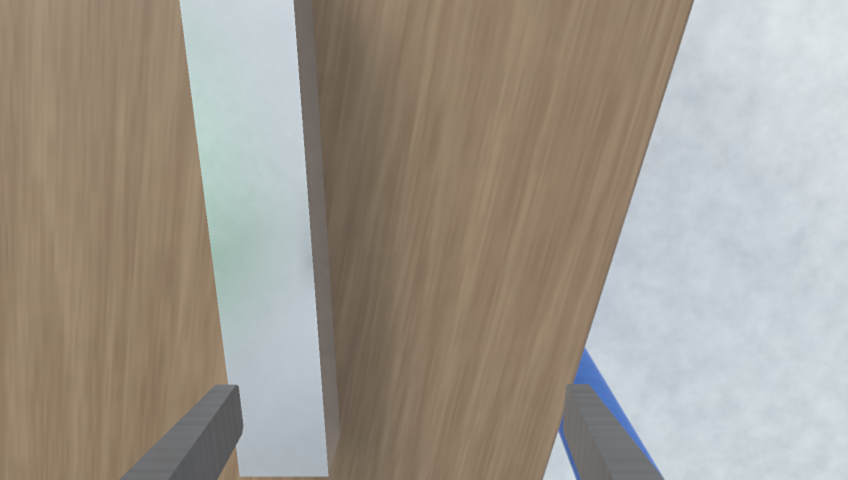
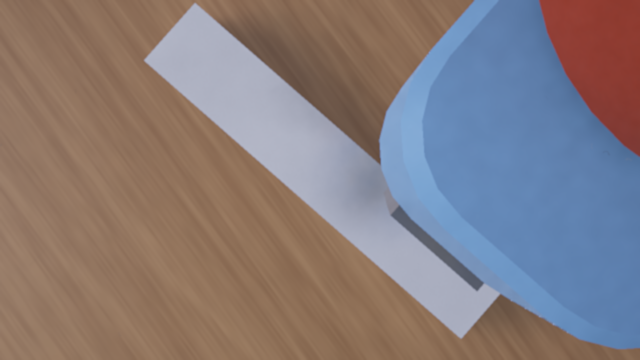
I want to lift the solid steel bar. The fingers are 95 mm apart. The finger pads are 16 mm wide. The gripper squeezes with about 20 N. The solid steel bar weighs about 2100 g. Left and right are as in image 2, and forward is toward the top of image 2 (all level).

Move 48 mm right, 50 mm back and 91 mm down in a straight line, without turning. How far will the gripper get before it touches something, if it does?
About 81 mm
